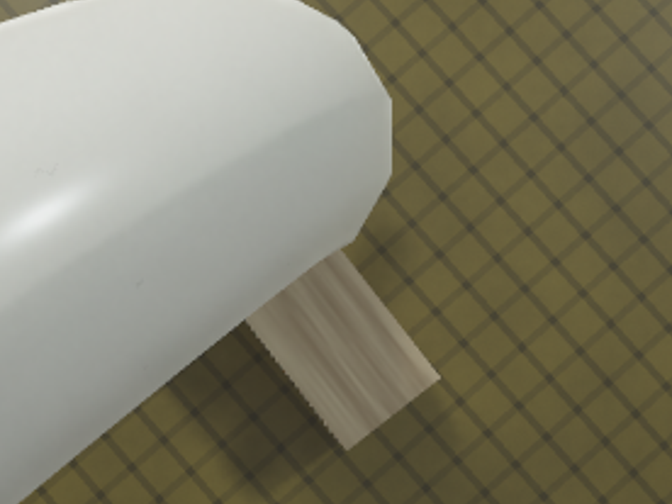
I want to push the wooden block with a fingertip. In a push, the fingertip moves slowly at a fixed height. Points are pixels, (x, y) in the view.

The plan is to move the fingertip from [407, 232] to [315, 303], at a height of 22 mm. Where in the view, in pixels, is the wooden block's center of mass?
[335, 344]

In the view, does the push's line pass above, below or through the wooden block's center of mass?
Above it

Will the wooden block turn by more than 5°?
Yes.
